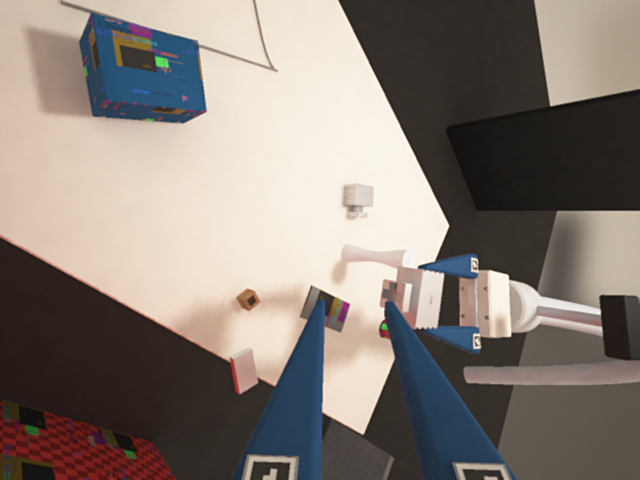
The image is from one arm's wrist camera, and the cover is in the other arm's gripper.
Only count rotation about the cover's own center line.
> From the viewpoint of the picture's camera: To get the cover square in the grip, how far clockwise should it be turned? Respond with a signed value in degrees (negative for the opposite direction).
-9.1

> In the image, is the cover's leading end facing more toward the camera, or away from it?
toward
